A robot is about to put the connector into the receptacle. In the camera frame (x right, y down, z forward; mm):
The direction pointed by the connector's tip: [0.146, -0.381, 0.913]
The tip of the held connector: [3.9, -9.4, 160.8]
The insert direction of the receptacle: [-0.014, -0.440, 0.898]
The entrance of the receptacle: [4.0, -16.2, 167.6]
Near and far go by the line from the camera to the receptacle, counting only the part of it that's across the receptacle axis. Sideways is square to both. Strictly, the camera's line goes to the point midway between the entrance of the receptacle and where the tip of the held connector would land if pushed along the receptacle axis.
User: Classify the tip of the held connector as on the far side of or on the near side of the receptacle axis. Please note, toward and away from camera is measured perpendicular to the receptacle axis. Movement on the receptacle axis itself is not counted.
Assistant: far side
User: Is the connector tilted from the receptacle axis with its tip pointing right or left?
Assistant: right
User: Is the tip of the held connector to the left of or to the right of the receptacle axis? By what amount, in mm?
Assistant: 0.6 mm left
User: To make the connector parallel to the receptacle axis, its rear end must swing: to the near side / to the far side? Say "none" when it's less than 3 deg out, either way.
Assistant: far side
